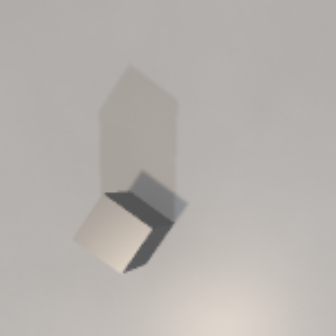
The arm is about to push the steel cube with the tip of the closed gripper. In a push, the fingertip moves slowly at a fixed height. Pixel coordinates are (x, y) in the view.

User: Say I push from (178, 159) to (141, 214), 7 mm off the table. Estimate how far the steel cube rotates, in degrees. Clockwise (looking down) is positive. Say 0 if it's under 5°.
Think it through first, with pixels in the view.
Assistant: In the view, it goes mostly down.
The center of mass is at (125, 231). Projected to the push's height, it's at (130, 229).
The push's line passes through the center of mass.
Pushing down, through the center of mass, slides it with almost no turn.
Answer: 0
